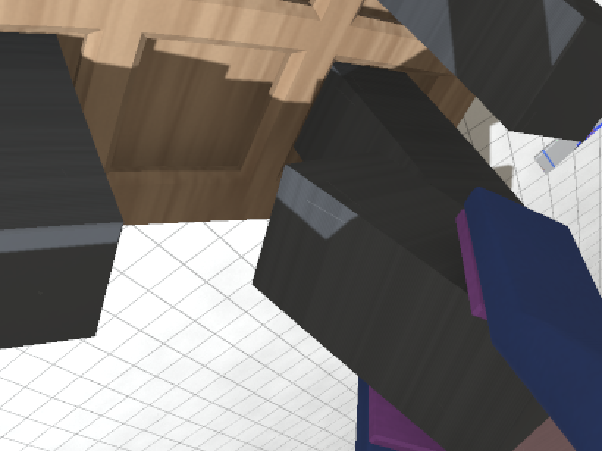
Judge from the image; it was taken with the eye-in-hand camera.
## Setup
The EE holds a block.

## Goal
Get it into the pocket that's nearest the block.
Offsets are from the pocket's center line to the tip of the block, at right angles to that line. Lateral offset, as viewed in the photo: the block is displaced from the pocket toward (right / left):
Right

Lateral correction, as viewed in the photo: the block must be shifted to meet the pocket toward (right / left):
Left

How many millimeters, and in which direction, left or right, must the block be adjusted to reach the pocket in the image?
8 mm, left

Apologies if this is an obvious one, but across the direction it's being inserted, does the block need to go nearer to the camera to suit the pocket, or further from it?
nearer

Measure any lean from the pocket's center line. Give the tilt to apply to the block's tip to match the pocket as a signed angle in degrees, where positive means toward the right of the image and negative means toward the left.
+17°

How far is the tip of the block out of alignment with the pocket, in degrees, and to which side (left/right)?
17 degrees, left
